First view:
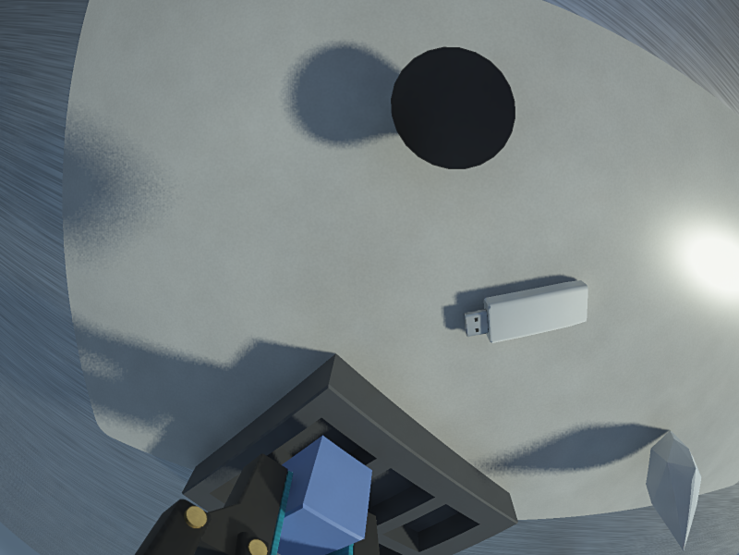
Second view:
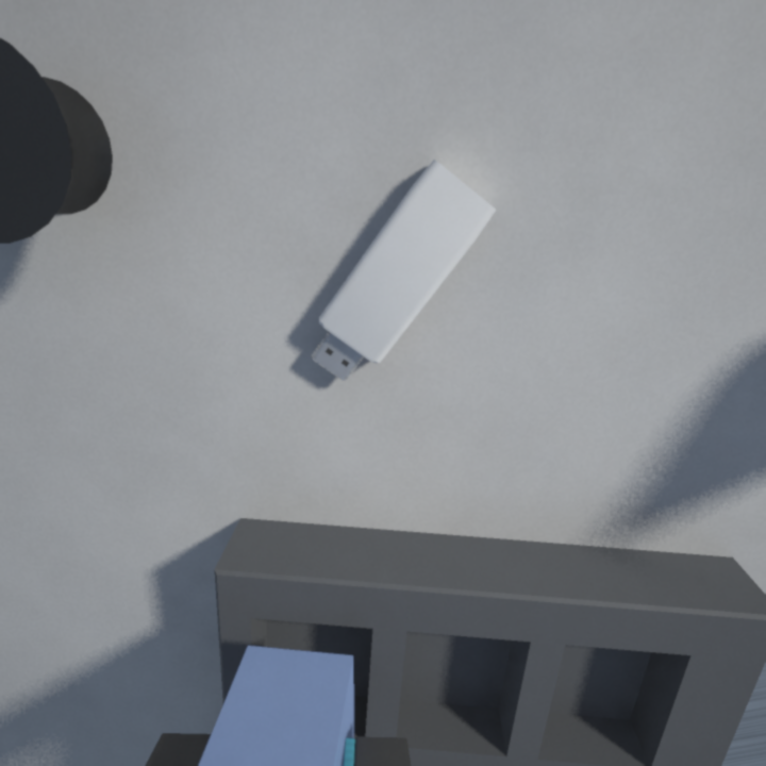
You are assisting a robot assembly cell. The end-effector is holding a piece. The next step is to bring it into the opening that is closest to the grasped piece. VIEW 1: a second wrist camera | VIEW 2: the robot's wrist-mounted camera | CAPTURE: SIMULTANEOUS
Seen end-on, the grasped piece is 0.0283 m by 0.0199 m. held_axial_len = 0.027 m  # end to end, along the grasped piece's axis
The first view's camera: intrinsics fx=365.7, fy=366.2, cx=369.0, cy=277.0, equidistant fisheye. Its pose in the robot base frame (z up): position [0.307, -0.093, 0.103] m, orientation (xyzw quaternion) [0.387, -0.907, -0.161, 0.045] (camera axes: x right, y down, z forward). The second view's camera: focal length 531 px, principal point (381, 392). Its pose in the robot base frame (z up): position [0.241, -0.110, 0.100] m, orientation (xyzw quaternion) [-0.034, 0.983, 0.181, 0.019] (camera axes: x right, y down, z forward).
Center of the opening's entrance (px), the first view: (316, 460)
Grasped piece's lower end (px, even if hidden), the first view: (319, 471)
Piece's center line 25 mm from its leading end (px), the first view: (302, 534)
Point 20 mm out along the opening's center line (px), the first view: (306, 507)
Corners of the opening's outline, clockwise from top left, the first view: (260, 459), (321, 417), (377, 458), (312, 494)
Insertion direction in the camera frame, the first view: [0.04, -0.33, 0.94]
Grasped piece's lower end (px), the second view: (303, 702)
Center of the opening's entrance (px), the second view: (310, 684)
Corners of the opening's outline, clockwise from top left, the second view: (250, 618), (373, 628), (364, 744), (254, 734)
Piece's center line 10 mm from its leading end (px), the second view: (290, 753)
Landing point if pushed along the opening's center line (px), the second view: (309, 673)
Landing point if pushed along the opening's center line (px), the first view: (322, 456)

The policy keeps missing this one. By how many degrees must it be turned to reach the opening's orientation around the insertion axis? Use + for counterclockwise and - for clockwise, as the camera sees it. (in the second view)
-2°

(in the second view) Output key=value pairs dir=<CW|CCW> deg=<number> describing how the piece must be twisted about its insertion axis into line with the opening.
dir=CW deg=2

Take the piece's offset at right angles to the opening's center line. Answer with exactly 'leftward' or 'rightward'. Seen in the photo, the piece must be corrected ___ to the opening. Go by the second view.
rightward

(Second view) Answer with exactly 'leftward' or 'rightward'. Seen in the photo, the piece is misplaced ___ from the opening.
leftward

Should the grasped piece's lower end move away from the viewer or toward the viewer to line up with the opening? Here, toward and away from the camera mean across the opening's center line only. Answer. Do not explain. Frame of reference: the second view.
Away

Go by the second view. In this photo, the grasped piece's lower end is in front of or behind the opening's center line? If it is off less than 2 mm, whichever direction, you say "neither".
In front

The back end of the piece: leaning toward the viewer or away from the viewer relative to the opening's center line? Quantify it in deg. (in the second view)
Away, 1°

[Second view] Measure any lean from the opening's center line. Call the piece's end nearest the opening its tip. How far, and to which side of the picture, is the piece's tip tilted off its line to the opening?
3° to the right

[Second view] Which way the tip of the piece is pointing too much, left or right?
It points too much to the right.
